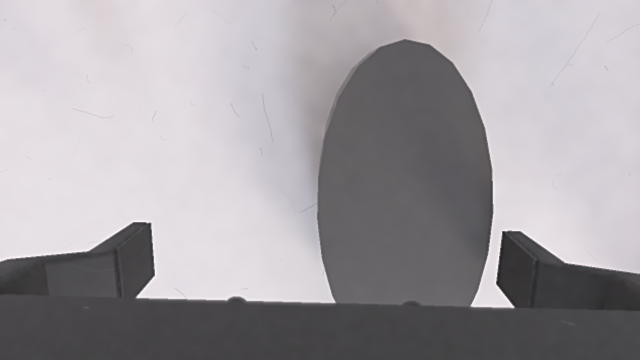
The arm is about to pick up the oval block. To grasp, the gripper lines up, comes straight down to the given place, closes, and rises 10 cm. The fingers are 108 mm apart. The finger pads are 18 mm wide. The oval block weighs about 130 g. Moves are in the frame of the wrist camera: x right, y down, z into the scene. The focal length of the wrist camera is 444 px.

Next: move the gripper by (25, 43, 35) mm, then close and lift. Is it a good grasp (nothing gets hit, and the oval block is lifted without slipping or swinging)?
No
